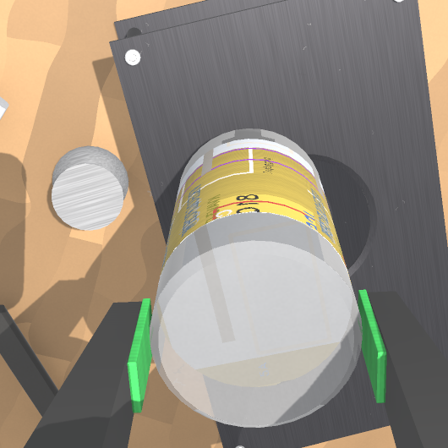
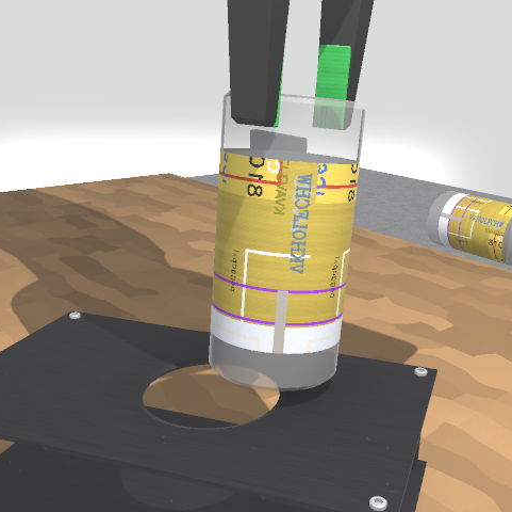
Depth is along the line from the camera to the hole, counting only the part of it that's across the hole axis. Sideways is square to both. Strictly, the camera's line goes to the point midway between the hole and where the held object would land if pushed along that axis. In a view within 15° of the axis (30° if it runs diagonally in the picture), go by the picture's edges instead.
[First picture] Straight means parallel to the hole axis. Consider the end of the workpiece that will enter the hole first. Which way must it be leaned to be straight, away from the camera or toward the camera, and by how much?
Toward the camera, 3°
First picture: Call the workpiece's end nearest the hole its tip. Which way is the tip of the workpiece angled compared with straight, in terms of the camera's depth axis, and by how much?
Away from the camera, 3°
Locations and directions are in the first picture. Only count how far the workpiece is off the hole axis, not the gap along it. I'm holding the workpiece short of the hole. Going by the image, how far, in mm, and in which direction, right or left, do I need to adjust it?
11.2 mm, right
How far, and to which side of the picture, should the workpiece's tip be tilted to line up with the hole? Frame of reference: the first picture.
5° to the left
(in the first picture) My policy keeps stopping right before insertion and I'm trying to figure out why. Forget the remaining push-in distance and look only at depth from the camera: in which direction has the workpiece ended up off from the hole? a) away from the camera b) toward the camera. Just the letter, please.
b
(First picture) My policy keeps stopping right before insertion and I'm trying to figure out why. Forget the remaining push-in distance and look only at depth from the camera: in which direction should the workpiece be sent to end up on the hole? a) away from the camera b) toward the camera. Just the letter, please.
a
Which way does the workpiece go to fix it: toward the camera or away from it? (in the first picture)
Away from the camera, 18.9 mm.
